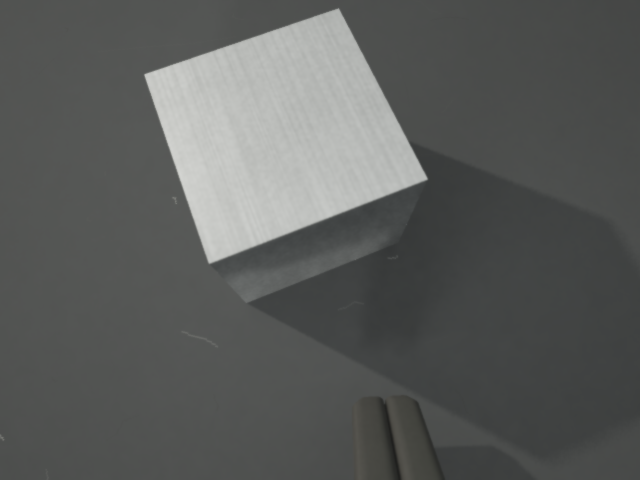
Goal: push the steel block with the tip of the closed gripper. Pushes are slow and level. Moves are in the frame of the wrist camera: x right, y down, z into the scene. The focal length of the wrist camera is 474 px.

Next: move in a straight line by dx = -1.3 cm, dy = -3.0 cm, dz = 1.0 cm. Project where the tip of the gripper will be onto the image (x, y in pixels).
(316, 240)

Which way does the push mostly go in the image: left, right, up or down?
up

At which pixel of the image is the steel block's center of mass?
(288, 169)

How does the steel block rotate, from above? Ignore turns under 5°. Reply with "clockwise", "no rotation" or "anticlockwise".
no rotation
